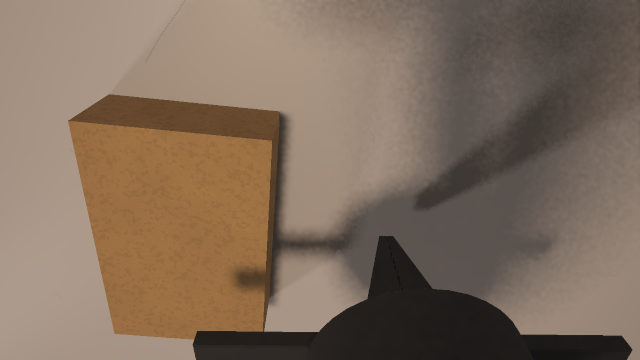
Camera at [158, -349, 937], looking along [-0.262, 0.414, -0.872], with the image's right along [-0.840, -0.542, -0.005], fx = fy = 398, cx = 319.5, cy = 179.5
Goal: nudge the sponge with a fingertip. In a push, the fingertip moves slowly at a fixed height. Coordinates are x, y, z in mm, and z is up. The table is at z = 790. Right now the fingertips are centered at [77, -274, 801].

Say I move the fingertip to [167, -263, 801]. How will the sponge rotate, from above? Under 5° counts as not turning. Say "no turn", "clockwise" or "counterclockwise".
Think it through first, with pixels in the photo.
The push goes from [385, 242] to [181, 158].
In the photo, it goes mostly left.
The center of mass is at [191, 229]. Projected to the push's height, it's at [194, 224].
The push's line passes above the center of mass.
Pushing left, above the center of mass, turns it counterclockwise.
Answer: counterclockwise

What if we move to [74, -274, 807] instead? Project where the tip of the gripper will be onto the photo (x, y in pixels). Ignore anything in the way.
[391, 254]

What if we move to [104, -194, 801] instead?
[242, 325]
